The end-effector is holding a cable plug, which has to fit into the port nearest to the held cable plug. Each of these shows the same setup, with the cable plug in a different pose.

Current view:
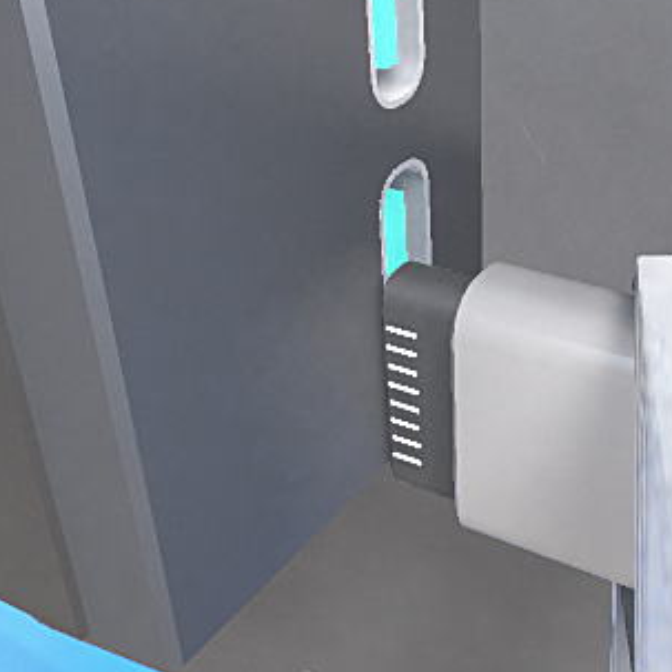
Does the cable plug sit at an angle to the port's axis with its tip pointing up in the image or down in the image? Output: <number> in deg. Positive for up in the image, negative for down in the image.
0.0

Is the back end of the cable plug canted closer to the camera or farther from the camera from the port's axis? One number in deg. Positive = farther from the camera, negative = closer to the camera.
0.0

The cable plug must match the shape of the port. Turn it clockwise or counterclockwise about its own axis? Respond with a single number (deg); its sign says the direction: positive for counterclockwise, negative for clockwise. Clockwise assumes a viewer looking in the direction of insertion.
0.0

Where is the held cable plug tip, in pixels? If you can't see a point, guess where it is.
(403, 374)

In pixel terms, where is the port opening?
(409, 289)

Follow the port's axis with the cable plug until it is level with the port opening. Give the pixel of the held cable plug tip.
(396, 372)

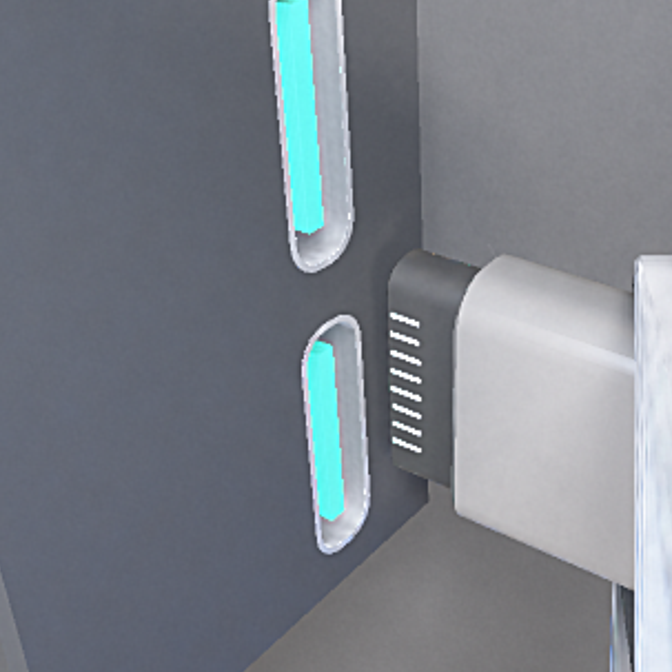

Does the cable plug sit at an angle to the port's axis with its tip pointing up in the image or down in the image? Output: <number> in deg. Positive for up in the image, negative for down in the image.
0.5

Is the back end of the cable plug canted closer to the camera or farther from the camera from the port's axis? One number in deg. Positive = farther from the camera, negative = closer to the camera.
2.8

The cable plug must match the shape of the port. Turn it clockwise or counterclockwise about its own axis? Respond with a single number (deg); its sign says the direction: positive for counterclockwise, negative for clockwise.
-1.4

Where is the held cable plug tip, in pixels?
(407, 361)

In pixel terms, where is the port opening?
(338, 439)

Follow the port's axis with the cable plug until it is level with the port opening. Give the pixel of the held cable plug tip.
(387, 354)
